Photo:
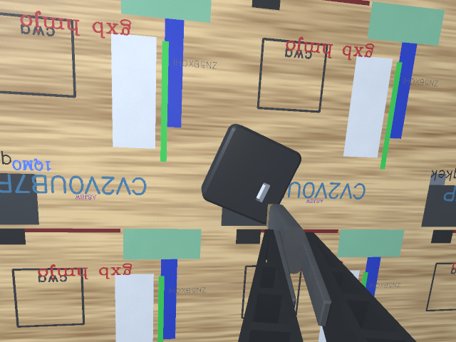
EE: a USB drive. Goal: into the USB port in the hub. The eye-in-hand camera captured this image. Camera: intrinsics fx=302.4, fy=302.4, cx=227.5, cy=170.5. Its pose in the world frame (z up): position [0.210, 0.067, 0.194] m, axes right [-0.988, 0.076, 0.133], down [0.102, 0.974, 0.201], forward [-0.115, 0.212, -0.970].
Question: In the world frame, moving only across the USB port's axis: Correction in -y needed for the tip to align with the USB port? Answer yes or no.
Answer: Yes
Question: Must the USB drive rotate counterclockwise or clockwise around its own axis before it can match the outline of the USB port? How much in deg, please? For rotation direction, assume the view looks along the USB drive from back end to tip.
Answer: Clockwise, 22 degrees
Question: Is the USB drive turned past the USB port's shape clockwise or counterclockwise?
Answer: counterclockwise
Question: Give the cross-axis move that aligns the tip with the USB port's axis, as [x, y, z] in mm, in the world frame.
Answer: [-4.1, -2.3, 0.0]
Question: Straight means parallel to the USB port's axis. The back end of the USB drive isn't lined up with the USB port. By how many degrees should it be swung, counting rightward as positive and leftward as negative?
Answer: +5°
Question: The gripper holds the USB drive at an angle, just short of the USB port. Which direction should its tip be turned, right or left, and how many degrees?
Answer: Left, 5 degrees
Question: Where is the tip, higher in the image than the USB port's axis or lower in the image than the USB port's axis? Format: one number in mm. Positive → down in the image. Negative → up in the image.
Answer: 3
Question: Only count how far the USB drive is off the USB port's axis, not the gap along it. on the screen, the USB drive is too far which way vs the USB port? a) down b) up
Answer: a
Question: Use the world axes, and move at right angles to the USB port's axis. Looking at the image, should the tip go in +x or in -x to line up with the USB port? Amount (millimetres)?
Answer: -x, 4 mm
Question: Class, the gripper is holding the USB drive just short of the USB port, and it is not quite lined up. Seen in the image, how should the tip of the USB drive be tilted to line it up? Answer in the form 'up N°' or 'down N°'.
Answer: up 3°
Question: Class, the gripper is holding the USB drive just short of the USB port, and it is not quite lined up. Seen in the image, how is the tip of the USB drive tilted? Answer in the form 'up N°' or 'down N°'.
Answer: down 3°
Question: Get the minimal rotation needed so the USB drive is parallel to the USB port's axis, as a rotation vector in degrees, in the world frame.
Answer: [-3, -5, 0]
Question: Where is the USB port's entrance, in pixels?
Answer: [262, 192]
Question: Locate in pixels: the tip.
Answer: [271, 215]
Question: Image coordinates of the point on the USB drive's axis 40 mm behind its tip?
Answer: [290, 245]
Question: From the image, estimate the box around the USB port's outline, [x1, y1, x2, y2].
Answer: [255, 182, 270, 202]
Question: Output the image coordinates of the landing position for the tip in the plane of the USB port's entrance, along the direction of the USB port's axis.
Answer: [256, 196]
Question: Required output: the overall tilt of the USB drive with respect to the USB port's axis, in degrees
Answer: 6 degrees
